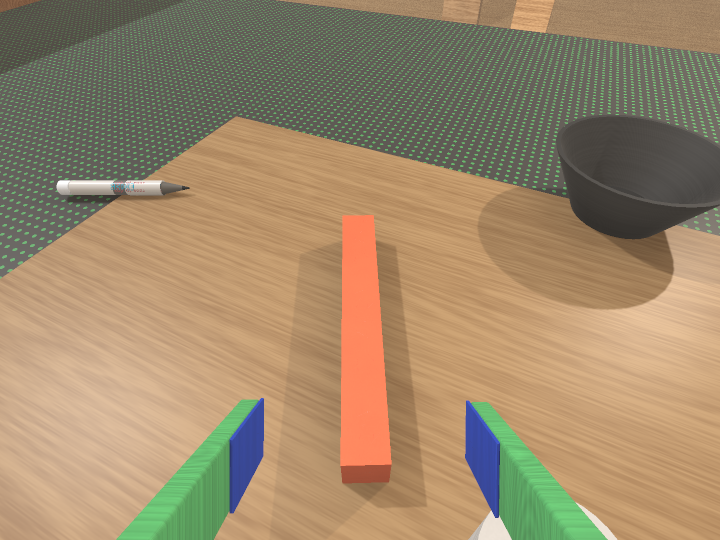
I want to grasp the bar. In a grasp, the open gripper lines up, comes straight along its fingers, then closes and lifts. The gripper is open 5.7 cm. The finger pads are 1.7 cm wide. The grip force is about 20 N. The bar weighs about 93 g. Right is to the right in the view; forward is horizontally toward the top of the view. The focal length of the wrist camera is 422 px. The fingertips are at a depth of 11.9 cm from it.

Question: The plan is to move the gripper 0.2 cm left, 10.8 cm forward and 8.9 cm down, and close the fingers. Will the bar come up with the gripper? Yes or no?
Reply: Yes
